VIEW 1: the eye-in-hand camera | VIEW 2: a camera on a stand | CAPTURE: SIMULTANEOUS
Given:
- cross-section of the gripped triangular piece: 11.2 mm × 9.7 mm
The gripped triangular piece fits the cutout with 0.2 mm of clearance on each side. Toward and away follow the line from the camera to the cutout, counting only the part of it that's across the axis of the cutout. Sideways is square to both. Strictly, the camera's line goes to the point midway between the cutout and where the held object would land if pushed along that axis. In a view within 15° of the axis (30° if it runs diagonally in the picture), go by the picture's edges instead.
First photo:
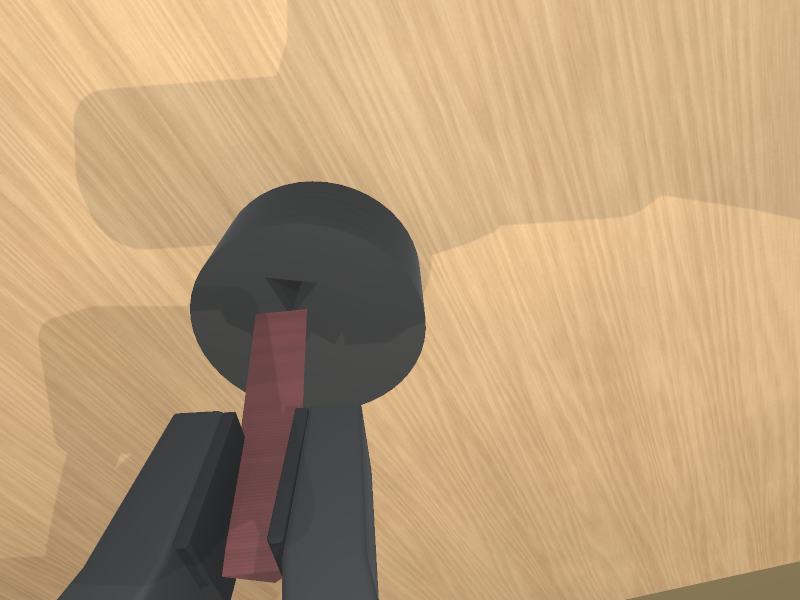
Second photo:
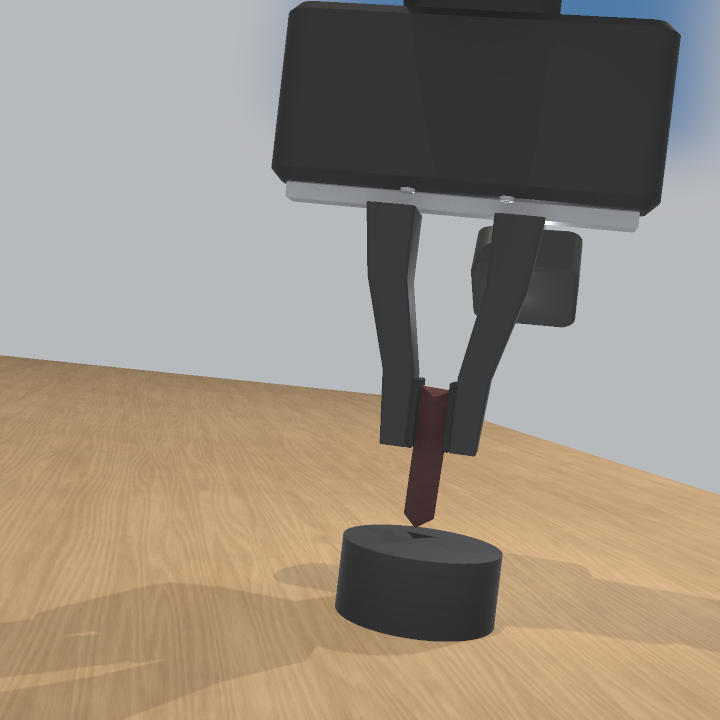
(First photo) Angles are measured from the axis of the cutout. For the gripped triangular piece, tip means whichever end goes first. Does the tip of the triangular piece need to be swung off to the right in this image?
Yes.
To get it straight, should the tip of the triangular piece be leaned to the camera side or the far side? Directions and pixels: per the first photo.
Lean it 15° to the far side.
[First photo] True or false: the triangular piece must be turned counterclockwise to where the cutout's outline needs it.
False
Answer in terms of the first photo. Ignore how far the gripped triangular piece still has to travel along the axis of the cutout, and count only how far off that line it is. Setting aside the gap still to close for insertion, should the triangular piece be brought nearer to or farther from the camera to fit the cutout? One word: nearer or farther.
nearer
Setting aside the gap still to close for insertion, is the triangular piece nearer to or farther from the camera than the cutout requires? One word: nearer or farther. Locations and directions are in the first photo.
farther
